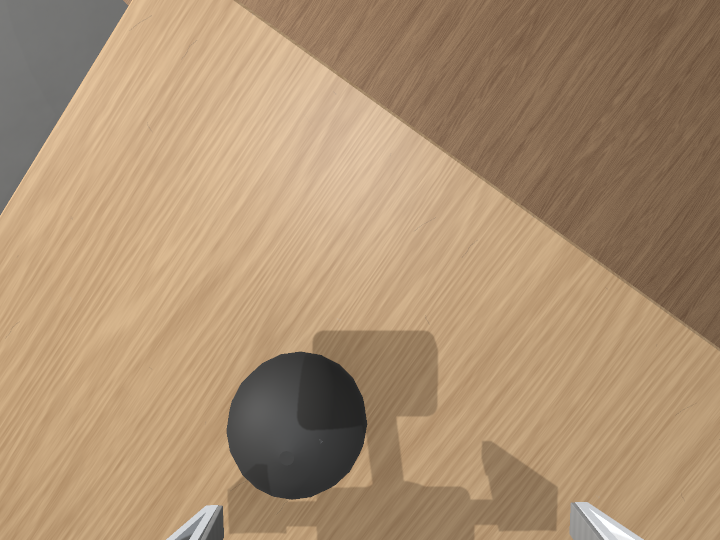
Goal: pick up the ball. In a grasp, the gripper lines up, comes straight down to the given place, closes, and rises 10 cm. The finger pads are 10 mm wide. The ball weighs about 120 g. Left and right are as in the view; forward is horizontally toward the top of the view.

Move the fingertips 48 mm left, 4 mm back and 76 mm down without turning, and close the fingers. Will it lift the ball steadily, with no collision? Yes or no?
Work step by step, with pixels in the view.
Open fingertips: [174, 420] and [389, 418]
Their height above the table: 57 mm
Way in: clear.
The fingers overlap it by 14 mm from their tips.
They meet a corner or a slope.
That's too steep for friction to hold.
Answer: No

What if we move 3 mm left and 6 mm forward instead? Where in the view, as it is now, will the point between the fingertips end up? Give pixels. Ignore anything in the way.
[386, 500]

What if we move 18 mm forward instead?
[397, 461]

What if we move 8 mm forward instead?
[396, 493]

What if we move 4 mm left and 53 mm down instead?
[376, 434]
